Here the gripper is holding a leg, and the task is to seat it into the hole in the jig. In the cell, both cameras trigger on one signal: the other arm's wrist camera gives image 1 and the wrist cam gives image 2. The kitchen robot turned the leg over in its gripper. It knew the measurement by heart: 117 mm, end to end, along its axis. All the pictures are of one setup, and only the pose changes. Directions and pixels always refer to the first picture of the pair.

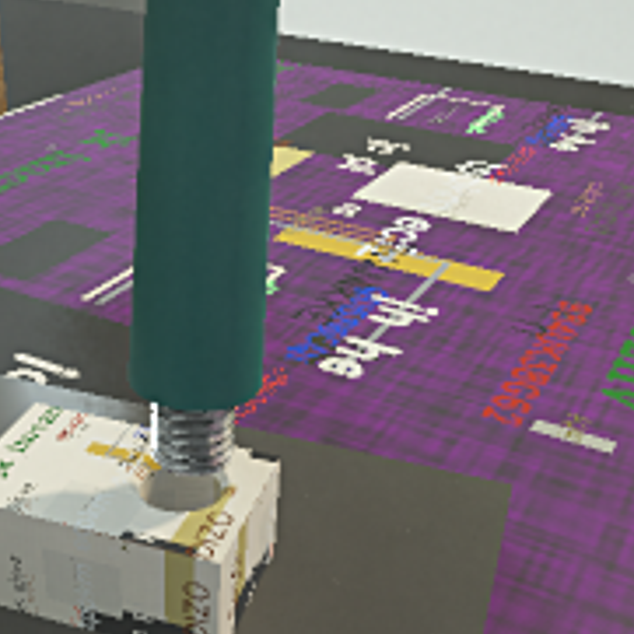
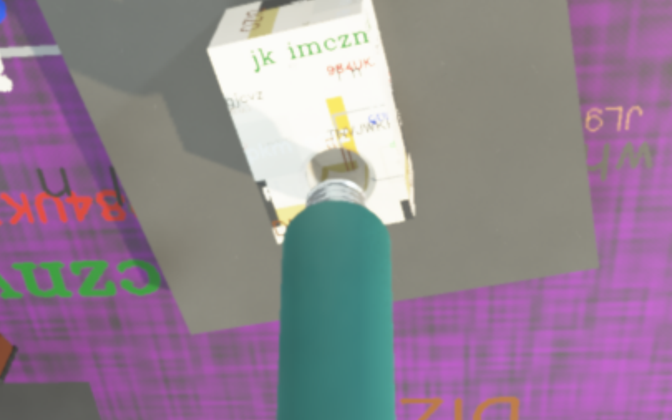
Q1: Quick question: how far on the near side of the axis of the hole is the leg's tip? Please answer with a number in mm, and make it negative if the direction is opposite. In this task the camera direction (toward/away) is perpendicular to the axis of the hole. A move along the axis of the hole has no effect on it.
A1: +1.5
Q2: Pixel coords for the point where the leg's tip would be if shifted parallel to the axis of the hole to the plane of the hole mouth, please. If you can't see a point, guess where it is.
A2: (191, 486)

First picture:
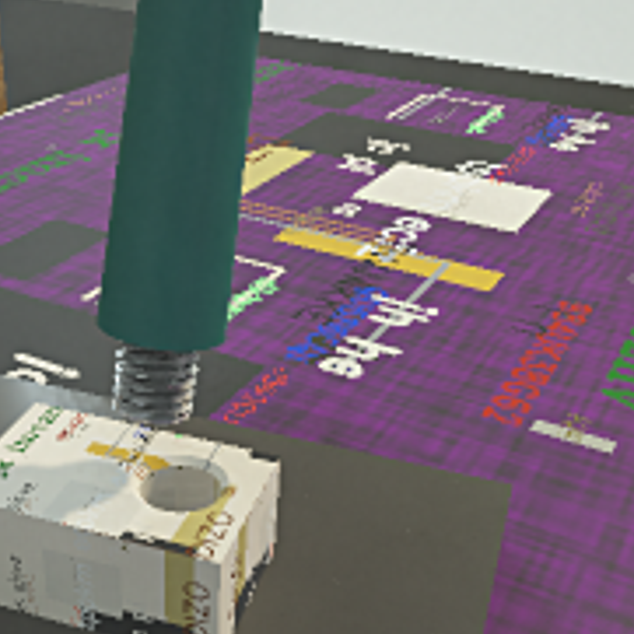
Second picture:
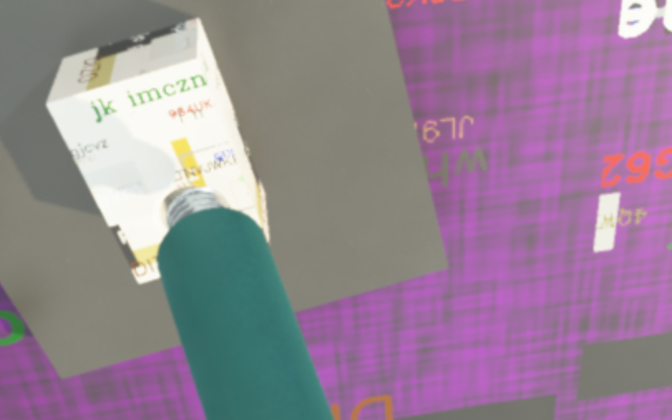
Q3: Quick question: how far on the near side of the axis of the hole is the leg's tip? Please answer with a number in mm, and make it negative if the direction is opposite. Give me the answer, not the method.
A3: -7.7
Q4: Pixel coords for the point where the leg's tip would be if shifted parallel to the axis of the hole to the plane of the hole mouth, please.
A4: (152, 461)

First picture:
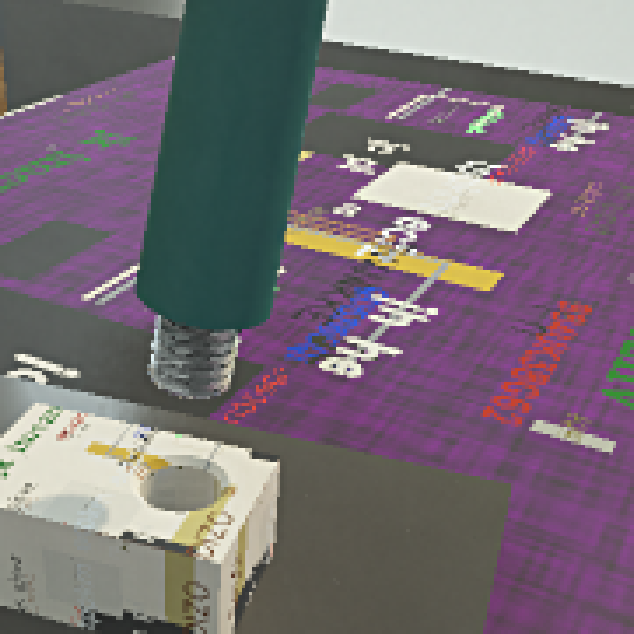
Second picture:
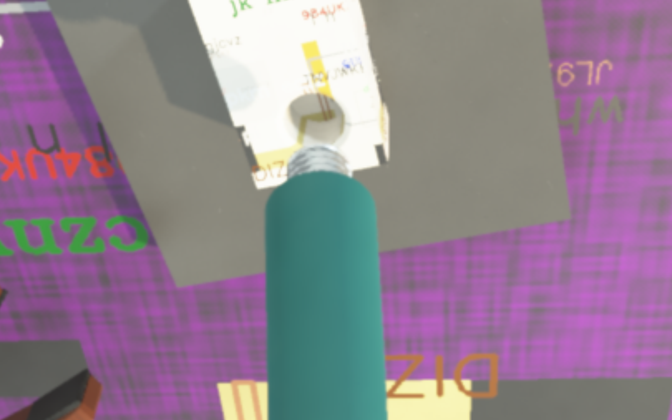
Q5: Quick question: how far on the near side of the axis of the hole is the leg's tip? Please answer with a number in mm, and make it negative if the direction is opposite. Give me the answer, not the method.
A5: -2.4
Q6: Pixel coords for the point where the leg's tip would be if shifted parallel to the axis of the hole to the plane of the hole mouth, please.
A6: (188, 475)

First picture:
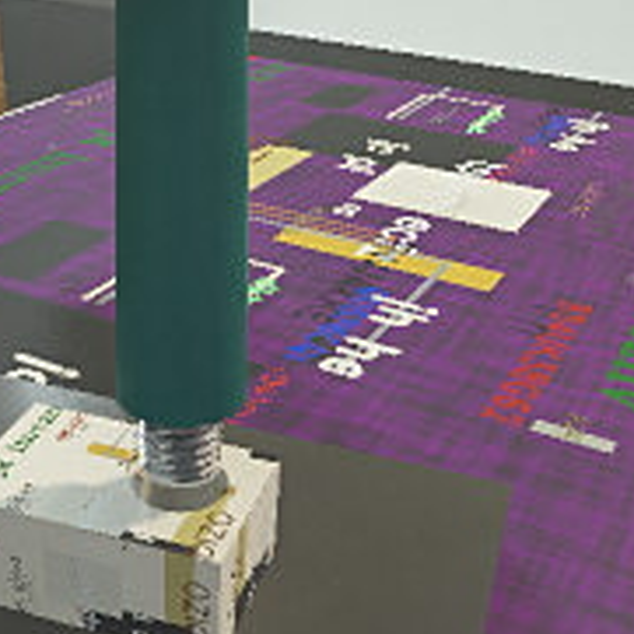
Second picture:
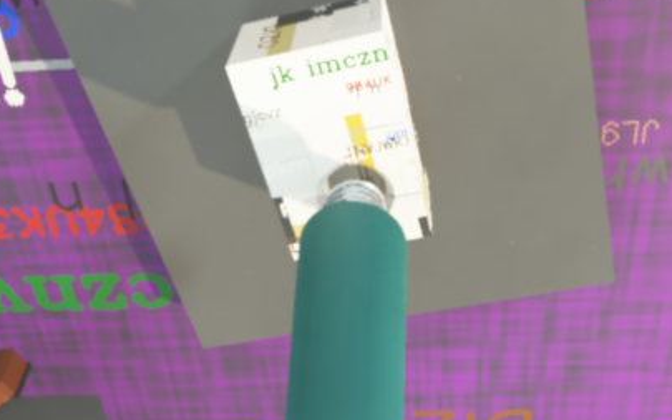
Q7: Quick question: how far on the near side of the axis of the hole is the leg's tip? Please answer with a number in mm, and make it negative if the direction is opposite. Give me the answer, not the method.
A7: 0.0
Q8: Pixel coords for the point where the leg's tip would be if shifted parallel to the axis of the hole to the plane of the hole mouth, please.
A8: (180, 482)

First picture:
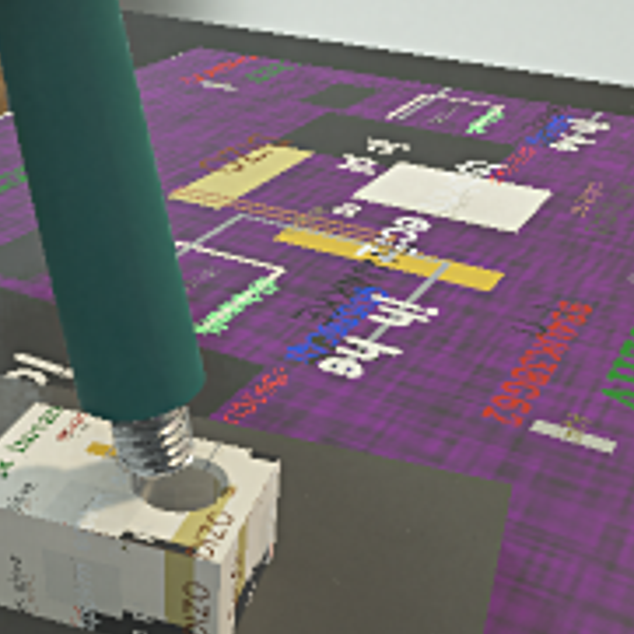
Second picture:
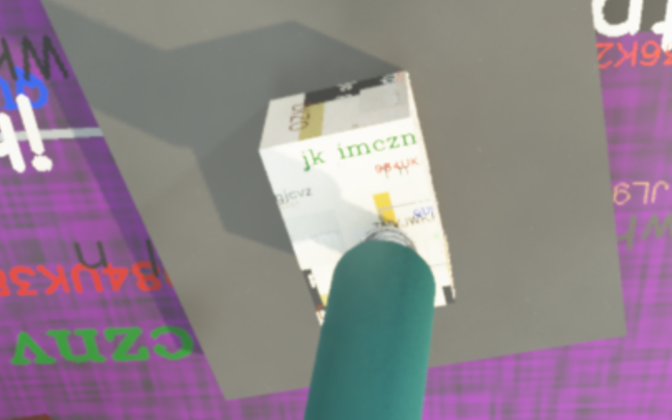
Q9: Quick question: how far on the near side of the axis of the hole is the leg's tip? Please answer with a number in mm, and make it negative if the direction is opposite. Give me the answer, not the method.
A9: -5.2
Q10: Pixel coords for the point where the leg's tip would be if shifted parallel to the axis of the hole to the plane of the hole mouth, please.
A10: (158, 467)

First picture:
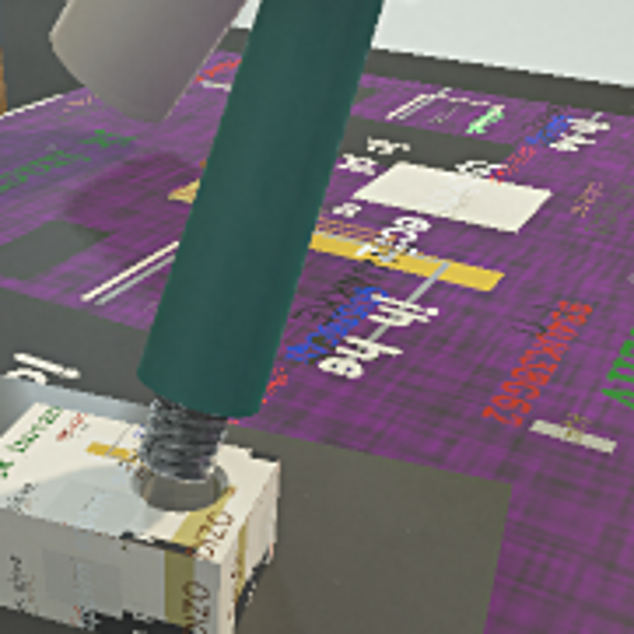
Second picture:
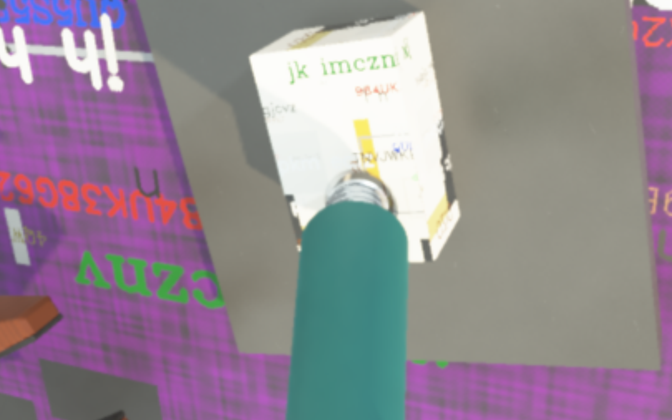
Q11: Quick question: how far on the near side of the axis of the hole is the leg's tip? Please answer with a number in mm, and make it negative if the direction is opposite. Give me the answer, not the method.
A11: -1.2
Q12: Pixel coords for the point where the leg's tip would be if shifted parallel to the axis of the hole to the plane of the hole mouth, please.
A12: (174, 479)
